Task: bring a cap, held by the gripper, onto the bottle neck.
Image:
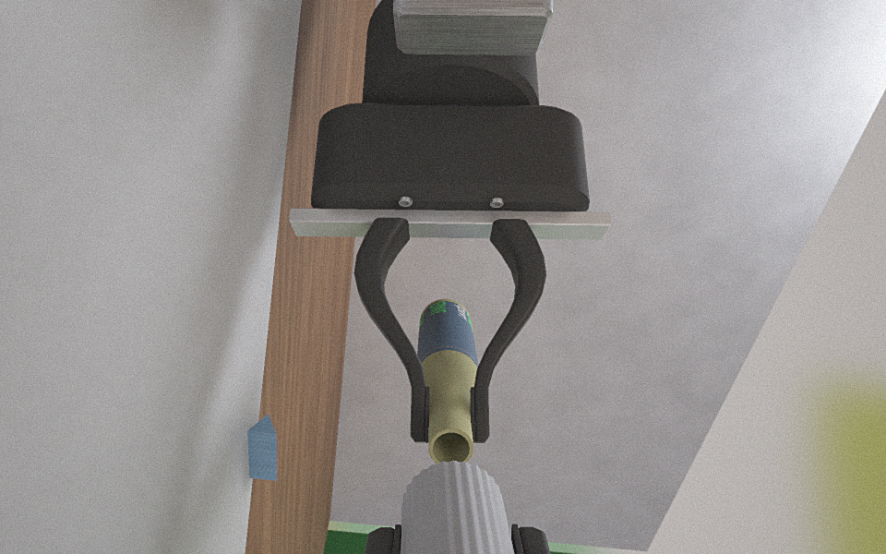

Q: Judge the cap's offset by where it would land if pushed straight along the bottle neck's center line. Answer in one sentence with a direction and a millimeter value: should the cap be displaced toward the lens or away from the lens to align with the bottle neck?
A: It should be displaced 23.1 mm away from the lens.

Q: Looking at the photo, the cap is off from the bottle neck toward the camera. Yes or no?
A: Yes
